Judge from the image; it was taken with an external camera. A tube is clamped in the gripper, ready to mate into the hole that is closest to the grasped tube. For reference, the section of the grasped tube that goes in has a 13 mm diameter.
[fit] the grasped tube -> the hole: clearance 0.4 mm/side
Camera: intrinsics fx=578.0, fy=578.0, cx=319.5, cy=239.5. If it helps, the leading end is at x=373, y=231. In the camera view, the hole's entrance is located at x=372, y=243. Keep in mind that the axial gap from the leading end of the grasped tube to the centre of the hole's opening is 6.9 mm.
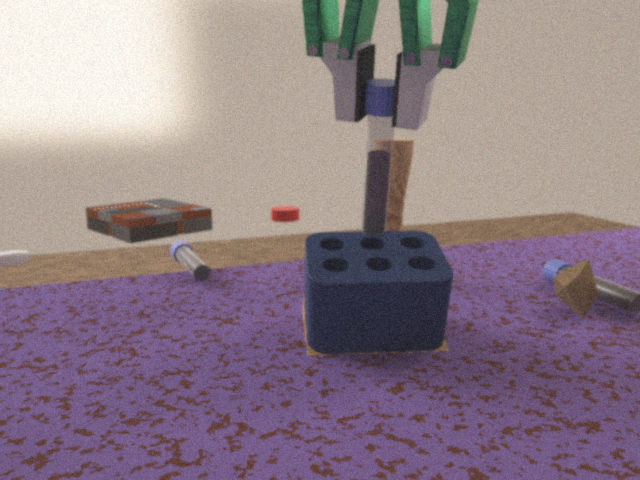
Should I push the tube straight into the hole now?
Yes. It's lined up and straight, so guide it straight in.
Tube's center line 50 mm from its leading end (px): x=379, y=140
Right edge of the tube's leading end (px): x=384, y=232
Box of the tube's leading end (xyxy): [362, 226, 384, 237]
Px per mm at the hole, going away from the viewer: 0.9
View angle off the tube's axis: 62.7 deg
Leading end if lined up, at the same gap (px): x=373, y=231
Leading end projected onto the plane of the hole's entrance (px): x=372, y=243
